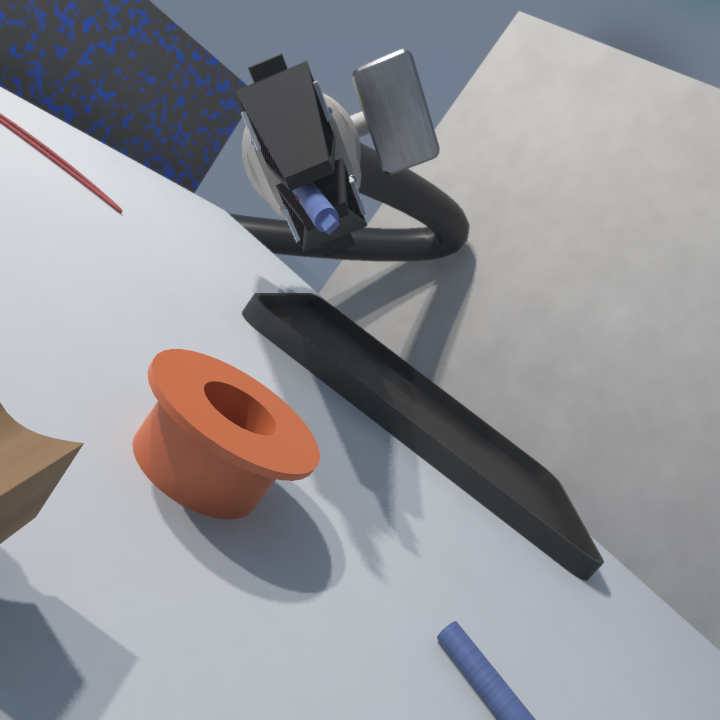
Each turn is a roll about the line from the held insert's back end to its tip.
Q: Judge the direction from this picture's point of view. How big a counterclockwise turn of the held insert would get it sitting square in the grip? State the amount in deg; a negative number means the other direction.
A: -23
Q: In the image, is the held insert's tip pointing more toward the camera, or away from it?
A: toward
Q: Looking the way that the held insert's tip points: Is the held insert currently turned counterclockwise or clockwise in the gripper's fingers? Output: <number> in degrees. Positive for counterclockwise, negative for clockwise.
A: -23
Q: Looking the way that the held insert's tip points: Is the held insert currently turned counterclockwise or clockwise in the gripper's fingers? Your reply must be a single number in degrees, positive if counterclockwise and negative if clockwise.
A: -23
